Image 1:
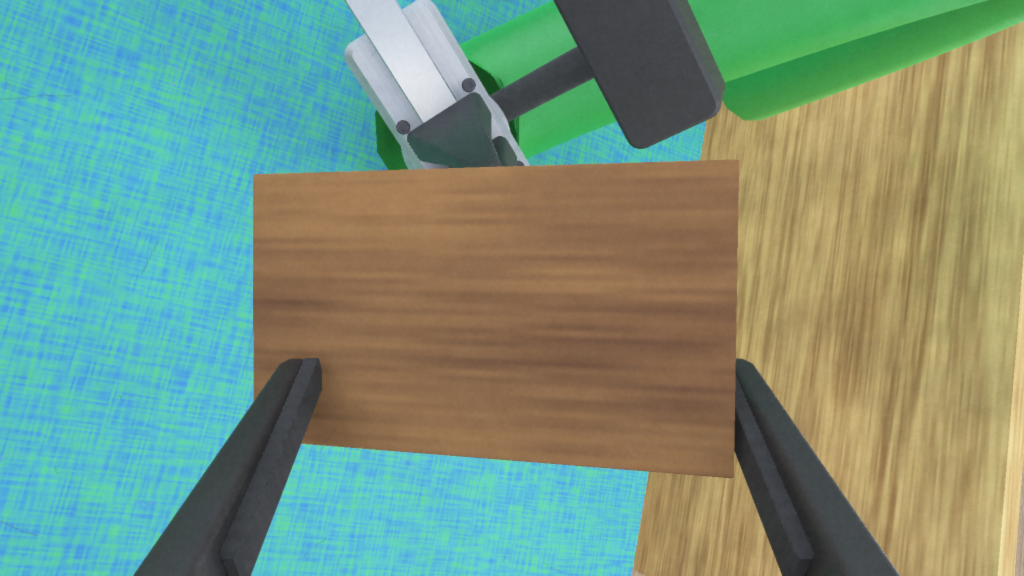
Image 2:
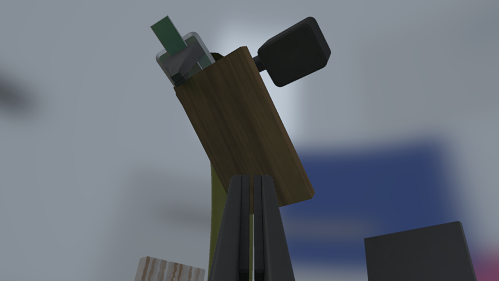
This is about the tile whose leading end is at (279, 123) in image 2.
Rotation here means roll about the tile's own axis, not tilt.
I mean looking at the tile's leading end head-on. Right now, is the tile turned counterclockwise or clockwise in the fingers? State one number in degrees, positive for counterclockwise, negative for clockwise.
-14
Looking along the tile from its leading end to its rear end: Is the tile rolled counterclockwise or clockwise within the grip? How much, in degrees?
14° clockwise
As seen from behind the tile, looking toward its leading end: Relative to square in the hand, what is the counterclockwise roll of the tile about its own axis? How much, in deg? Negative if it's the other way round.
14
